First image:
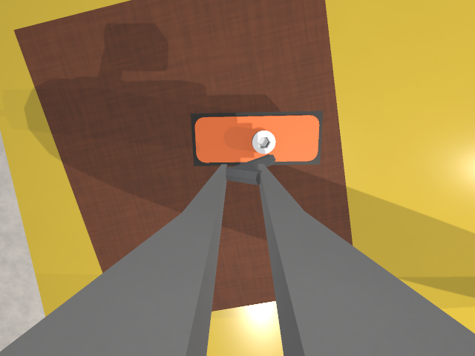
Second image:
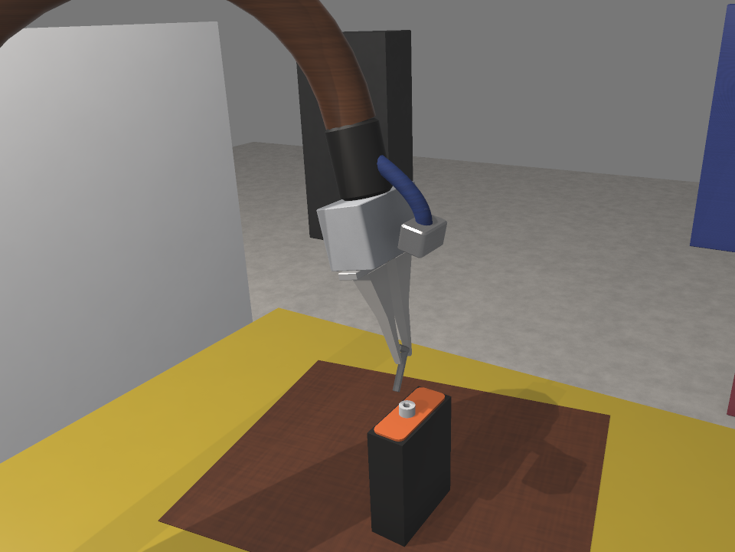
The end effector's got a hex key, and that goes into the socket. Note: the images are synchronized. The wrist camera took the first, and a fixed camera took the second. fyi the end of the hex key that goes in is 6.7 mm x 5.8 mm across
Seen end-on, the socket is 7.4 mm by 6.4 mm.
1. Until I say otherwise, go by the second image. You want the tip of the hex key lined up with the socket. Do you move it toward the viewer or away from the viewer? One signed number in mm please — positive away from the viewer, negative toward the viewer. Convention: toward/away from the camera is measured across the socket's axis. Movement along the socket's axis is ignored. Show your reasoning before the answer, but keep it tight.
Tip at (396, 391), socket at (406, 404)
Gap along the axis ≈ 12.8 mm
Pushed straight in, it lands at (396, 403)
Its miss has a component of 1.5 px away from the viewer
Scale that way ≈ 0.62 px/mm
Offset = 1.5 / 0.62 = 2.4 mm
Final answer: -2.4

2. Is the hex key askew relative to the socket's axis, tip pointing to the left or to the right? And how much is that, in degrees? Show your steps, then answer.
Tip at (396, 391)
30 mm back along its center line: (403, 358)
If it were straight, that would be at (395, 362)
The difference has a component of 7.8 px to the right
At about 1.11 px/mm, that's 7.8 / 1.11 = 7.0 mm
Its tail end leans asin(7.0 / 30) = 13° that way, so its tip points to the left
Final answer: Left, 13°

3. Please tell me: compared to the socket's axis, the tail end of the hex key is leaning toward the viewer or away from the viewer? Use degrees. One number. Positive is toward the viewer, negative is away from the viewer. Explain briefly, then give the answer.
If it were straight, the hex key would be seen about 58° from end-on
It's seen about 89° from end-on
Its tail end leans 89 - 58 = 31° away from the viewer, so its tip points toward the viewer
Final answer: -31

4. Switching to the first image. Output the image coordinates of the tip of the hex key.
(271, 159)

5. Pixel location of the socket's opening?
(263, 142)

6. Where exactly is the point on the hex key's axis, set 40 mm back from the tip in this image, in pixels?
(231, 174)

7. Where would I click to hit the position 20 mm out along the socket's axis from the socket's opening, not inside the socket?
(267, 143)

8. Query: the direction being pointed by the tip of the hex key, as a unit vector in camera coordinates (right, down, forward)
[0.56, -0.24, 0.79]

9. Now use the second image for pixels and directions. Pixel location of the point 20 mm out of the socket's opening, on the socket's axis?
(406, 385)

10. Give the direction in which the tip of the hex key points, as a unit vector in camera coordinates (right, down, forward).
[-0.22, 0.96, -0.15]

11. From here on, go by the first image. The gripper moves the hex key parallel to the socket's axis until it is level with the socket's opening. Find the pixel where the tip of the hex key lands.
(268, 156)

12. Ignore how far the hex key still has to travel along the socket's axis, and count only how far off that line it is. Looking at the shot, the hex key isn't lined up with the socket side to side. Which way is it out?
Right
